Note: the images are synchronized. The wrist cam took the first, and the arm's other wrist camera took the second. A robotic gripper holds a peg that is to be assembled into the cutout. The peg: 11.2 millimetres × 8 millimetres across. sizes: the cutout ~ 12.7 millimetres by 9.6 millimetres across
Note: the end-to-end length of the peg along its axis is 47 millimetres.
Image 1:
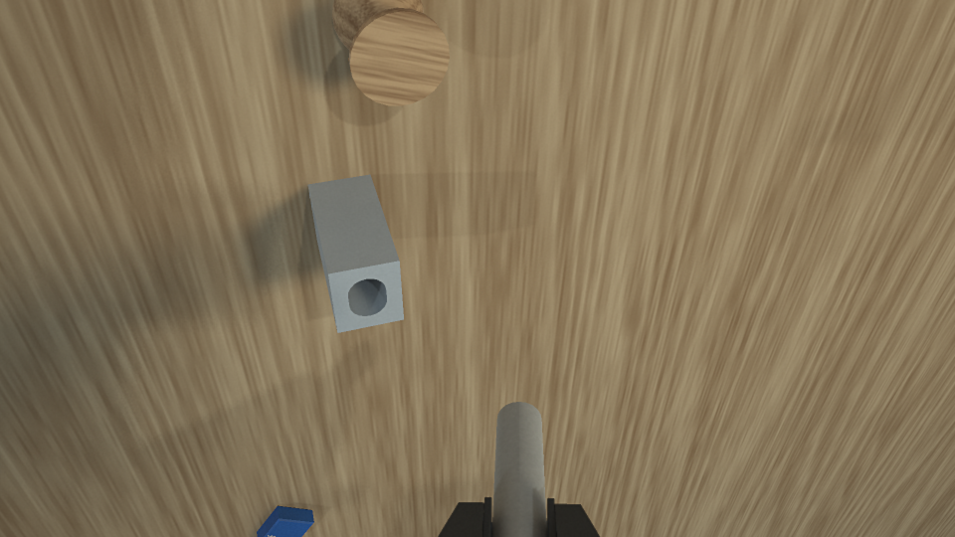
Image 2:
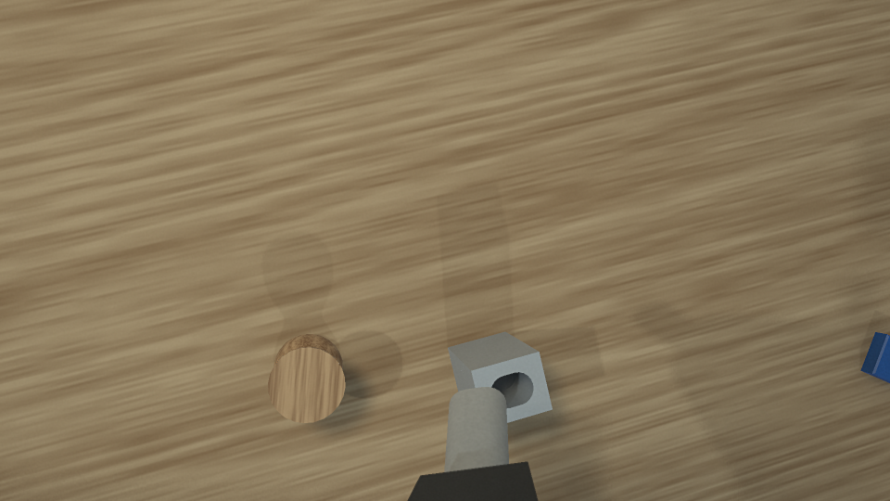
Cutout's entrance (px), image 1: (367,297)
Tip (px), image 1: (519,427)
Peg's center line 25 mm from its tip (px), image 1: (519,529)
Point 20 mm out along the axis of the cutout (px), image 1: (383,355)
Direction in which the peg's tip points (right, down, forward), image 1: [0.05, -0.41, 0.91]
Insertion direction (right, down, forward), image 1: [-0.29, -0.64, 0.72]
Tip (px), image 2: (477,405)
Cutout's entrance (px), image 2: (512,390)
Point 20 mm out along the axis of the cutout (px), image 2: (532,408)
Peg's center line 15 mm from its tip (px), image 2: (477,458)
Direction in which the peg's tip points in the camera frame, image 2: [0.05, -0.41, 0.91]
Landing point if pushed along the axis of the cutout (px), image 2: (430,349)
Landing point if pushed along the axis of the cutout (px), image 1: (434,222)
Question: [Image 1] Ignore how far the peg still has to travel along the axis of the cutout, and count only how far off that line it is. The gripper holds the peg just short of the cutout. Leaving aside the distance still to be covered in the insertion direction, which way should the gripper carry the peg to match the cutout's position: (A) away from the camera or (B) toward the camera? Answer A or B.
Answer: A
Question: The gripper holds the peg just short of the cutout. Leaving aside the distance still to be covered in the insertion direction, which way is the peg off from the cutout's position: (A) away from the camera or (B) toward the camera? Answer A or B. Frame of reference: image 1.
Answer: B
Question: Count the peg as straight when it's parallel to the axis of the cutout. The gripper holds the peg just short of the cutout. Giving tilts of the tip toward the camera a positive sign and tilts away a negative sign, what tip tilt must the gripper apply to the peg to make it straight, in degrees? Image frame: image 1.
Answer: +21°
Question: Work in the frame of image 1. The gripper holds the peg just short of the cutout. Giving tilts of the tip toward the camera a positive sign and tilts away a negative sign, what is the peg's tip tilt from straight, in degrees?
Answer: -21°
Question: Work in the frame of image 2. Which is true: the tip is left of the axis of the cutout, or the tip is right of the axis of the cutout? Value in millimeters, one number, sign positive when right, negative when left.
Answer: -24
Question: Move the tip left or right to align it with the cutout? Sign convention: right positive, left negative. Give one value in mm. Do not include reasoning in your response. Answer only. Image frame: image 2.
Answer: 24
